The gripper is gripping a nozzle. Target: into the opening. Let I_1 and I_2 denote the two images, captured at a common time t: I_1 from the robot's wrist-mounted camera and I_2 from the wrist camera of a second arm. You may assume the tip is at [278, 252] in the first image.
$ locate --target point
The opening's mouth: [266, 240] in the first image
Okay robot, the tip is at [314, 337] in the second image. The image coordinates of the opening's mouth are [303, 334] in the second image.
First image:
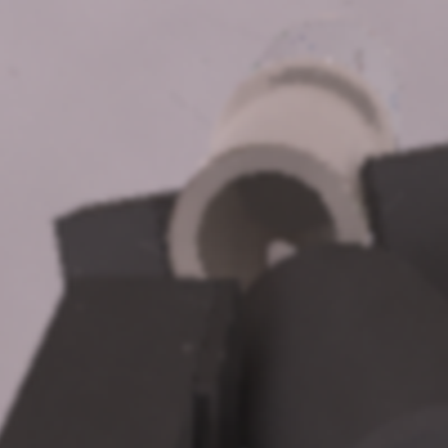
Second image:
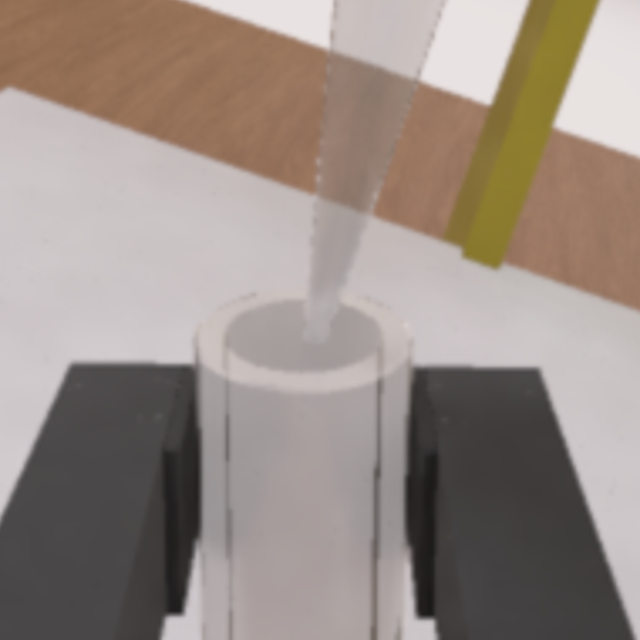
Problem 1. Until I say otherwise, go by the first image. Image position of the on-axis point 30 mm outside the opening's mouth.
[240, 306]
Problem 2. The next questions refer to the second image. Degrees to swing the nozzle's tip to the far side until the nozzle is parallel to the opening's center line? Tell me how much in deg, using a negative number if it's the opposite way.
-2
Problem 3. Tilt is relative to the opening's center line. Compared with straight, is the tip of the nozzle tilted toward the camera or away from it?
The tip is tilted 2° away from the camera.
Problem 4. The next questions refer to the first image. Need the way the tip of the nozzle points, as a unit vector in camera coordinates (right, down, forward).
[-0.16, -0.05, 0.99]
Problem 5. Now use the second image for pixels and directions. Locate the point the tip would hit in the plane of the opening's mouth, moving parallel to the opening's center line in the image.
[314, 340]
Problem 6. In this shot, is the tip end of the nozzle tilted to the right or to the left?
It's tilted to the left.
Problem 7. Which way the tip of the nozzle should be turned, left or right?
It should be turned to the right.
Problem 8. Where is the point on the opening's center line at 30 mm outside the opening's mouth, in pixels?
[303, 37]
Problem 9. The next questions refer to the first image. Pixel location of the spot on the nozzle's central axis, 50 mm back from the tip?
[349, 377]
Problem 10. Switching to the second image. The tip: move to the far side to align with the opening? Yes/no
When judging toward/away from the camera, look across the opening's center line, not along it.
yes
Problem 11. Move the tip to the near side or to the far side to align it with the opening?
far side
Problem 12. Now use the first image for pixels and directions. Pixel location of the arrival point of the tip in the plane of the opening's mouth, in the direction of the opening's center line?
[279, 251]
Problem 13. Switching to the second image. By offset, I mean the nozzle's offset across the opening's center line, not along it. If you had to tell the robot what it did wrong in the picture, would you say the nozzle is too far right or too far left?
I'd say it's too far right.
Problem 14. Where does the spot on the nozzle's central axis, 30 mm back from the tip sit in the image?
[378, 47]
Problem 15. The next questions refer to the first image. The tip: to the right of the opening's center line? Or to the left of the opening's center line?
right
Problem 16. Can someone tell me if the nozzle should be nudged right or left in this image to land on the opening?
It should be nudged left.
